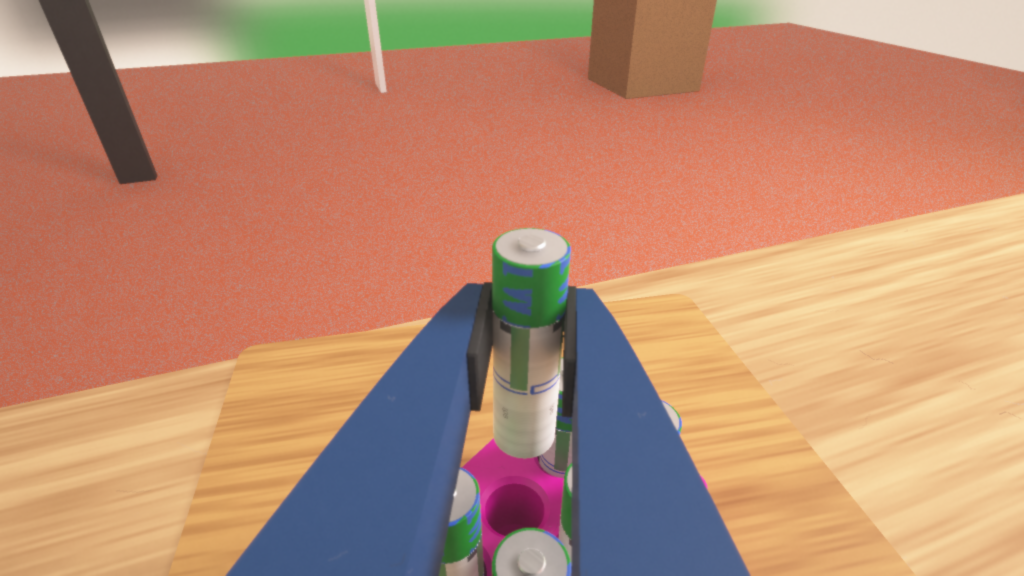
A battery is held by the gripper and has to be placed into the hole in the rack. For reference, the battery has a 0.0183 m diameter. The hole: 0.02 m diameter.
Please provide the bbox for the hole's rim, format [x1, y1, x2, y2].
[484, 480, 544, 534]
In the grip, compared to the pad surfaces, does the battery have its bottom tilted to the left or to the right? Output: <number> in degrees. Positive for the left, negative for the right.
1
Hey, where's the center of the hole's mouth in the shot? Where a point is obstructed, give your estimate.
(514, 506)
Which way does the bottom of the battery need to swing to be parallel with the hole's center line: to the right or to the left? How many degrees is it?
right, 1°
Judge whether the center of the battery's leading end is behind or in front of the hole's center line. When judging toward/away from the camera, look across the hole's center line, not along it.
behind
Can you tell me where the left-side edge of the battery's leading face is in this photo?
(493, 433)
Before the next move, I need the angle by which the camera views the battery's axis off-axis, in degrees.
40°
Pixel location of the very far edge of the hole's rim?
(515, 480)
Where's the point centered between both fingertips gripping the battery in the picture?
(529, 310)
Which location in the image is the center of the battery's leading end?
(523, 433)
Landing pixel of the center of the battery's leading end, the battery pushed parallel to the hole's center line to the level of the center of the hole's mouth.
(522, 501)
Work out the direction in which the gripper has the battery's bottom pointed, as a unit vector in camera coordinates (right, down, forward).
[-0.02, 0.82, 0.57]
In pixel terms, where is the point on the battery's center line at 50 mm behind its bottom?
(529, 298)
